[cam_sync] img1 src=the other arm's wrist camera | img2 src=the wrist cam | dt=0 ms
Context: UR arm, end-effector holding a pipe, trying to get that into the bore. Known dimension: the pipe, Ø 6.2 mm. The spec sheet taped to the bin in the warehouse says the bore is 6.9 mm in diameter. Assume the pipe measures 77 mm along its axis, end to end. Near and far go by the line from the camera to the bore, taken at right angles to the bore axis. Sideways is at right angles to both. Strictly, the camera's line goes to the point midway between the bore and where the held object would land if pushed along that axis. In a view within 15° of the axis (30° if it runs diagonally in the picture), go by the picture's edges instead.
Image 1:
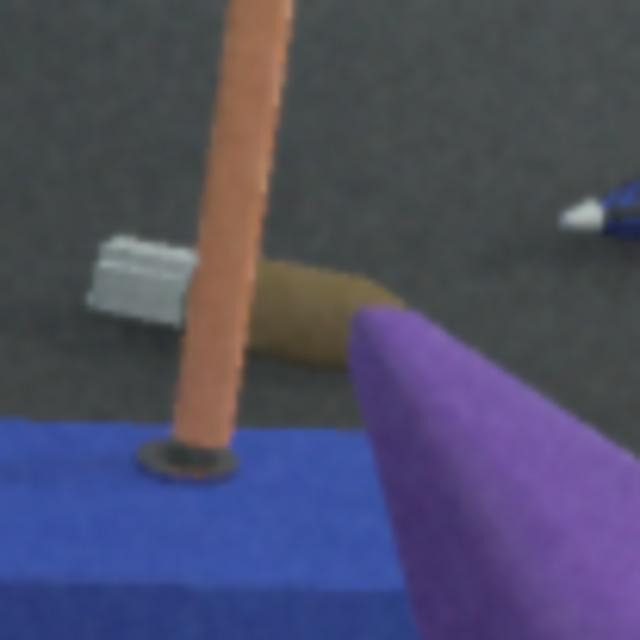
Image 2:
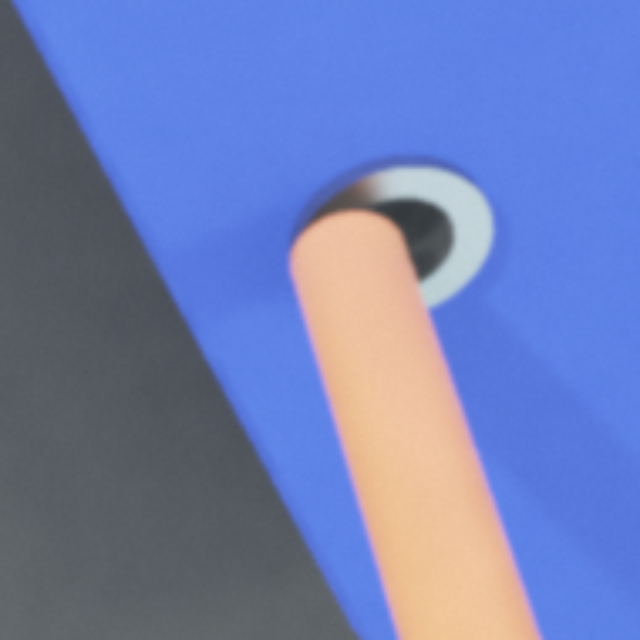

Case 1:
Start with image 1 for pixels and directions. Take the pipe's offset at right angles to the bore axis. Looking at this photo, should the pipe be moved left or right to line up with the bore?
It should be moved left.
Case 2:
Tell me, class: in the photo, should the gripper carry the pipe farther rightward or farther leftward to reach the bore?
It should carry it farther leftward.
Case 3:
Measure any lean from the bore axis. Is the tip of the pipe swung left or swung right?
It's swung left.
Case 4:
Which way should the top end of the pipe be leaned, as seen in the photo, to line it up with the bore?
Left
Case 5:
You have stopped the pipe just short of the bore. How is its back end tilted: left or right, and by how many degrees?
Right, 2°
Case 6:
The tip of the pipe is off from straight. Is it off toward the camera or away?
toward
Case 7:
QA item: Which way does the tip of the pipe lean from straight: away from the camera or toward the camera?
The tip leans 2° toward the camera.
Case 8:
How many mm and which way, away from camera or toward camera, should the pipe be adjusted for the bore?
2.7 mm toward the camera.
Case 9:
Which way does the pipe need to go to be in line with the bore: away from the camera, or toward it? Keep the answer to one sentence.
It needs to go toward the camera.
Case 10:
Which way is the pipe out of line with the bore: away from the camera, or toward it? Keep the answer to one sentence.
It is out of line away from the camera.
